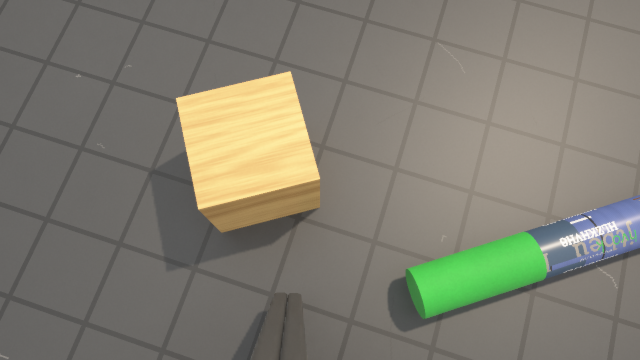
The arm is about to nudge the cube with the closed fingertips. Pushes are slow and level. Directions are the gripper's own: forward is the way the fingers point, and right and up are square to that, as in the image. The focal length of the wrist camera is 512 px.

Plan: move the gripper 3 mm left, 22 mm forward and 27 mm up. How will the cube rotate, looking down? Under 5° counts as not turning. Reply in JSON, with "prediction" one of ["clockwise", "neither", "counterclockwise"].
{"prediction": "counterclockwise"}

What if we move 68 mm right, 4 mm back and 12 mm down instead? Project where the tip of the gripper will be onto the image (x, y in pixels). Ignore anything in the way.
(505, 342)
